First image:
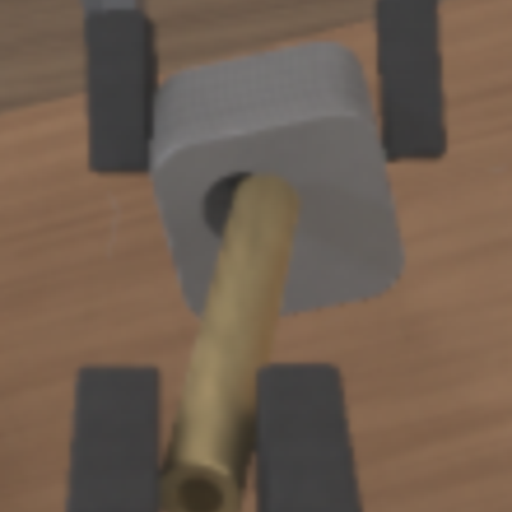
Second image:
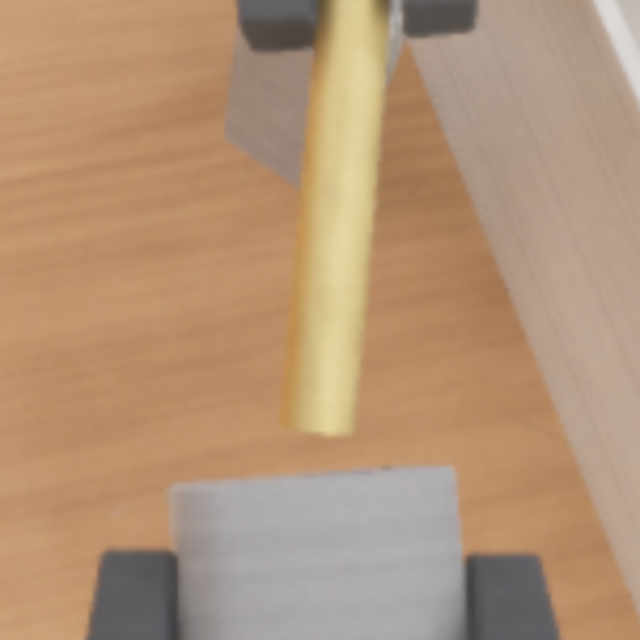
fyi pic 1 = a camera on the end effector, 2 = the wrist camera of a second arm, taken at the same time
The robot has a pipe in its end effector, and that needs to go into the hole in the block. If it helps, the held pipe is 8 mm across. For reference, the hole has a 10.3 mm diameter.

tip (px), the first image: (267, 202)
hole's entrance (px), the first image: (243, 208)
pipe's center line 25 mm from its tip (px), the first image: (240, 316)
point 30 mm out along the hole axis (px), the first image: (255, 352)
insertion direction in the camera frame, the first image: [-0.04, -0.42, 0.91]
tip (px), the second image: (316, 431)
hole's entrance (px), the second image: (346, 472)
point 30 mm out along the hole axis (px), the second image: (324, 197)
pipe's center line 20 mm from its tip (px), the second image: (333, 243)
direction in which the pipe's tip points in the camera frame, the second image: [-0.09, 0.99, -0.09]
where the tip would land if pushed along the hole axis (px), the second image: (320, 475)
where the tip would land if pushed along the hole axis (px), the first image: (265, 183)

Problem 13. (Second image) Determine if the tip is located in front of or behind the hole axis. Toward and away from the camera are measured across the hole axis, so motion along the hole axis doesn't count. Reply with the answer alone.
in front

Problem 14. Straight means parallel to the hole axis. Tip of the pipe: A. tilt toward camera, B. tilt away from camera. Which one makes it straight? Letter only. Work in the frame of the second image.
A

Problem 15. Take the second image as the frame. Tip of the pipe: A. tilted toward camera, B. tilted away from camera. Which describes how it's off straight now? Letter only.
B
